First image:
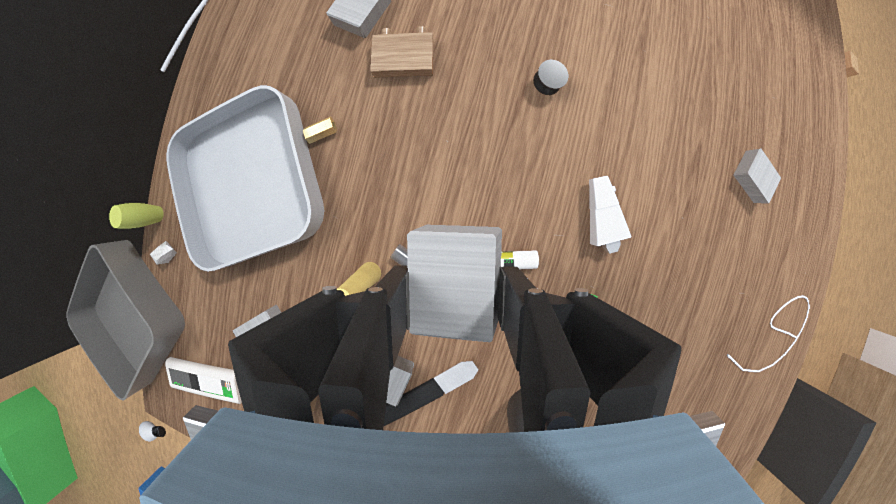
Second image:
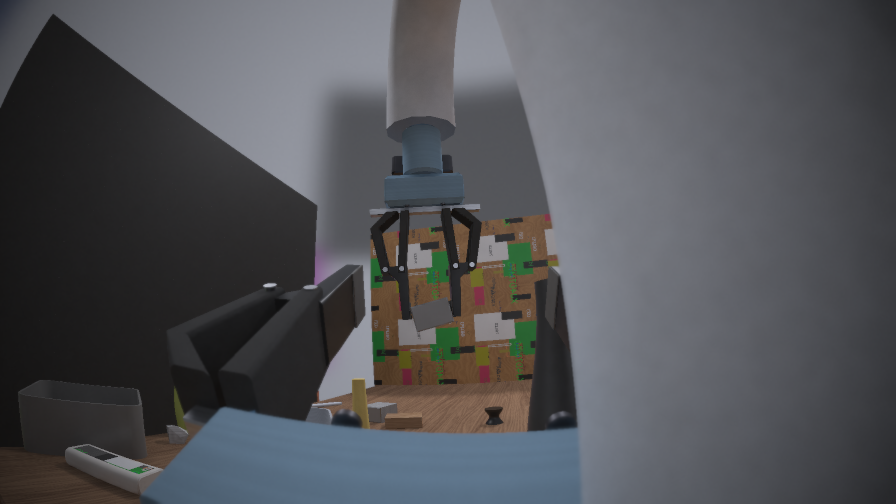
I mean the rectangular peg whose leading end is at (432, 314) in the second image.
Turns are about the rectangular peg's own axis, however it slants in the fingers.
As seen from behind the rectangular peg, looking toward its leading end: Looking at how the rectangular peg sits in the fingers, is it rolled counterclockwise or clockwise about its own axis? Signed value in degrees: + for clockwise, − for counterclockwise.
12

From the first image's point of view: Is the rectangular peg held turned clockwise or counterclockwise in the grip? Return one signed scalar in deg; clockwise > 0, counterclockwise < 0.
12

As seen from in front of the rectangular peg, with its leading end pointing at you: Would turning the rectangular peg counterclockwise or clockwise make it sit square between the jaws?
Clockwise
